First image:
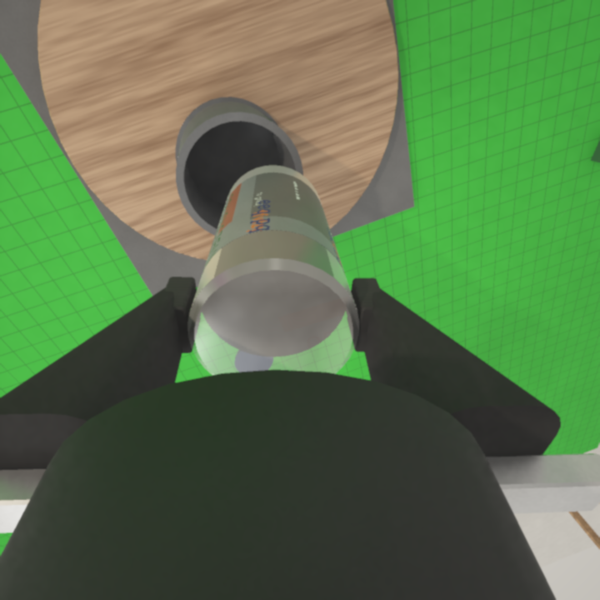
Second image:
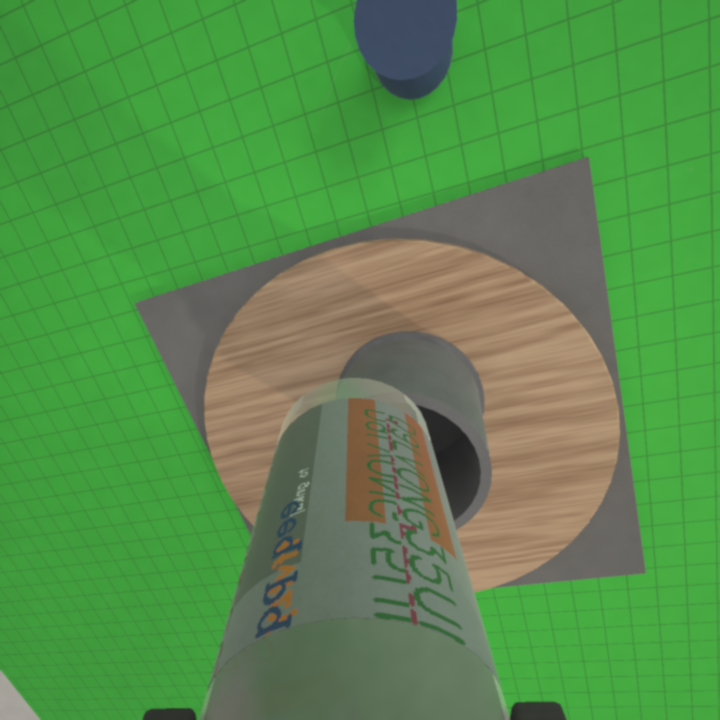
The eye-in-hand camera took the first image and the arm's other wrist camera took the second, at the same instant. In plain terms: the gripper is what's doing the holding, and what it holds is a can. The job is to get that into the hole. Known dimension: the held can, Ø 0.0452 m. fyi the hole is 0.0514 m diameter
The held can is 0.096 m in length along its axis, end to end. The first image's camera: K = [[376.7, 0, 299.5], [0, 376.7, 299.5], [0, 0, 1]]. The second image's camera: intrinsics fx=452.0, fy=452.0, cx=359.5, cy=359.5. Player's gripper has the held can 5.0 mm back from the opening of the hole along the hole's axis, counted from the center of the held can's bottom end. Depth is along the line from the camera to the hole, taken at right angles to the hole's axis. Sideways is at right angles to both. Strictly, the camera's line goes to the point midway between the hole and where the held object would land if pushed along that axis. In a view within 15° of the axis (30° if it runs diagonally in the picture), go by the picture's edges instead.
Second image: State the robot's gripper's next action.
Swing the can's tail end 9.6 degrees left, pivoting on its leading end. Shift the can 16 mm right and 11 mm farther from the camera. Then guide it straight in.
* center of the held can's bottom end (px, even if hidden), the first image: (274, 213)
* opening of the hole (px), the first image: (242, 182)
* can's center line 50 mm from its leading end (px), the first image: (274, 260)
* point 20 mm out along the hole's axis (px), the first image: (247, 195)
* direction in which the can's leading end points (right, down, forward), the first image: [-0.06, -0.54, 0.84]
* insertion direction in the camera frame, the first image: [-0.23, -0.52, 0.82]
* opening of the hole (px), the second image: (399, 472)
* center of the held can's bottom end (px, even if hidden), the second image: (354, 441)
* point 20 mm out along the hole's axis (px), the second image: (394, 515)
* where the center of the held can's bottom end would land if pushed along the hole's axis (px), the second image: (357, 432)
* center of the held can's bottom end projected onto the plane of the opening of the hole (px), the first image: (272, 209)

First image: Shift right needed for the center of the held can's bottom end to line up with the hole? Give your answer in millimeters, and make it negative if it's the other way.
-8

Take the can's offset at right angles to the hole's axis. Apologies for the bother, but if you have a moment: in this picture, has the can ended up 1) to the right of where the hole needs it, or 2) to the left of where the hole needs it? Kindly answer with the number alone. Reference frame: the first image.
1
